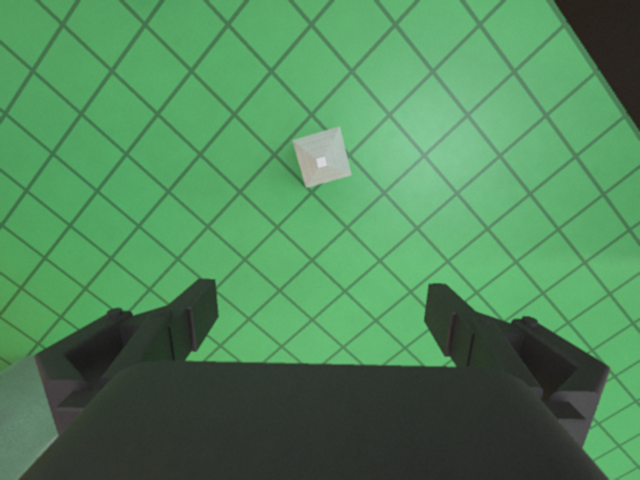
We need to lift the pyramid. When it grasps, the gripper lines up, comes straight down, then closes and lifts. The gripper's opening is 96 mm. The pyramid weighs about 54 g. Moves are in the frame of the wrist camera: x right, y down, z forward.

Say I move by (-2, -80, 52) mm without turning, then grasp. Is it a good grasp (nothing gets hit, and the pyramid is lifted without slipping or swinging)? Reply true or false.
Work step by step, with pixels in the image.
Open fingertips: (241, 157) and (392, 159)
Their height above the table: 71 mm
Way in: clear.
The fingers overlap it by 22 mm from their tips.
Width at the pads: 16 mm
Once gripped, the pads press on it about 10° from head-on.
Weight: about 54 g
Center of mass: (322, 158), 0 mm horizontally from the middle of where it's gripped
The pads can hold that.
Answer: true
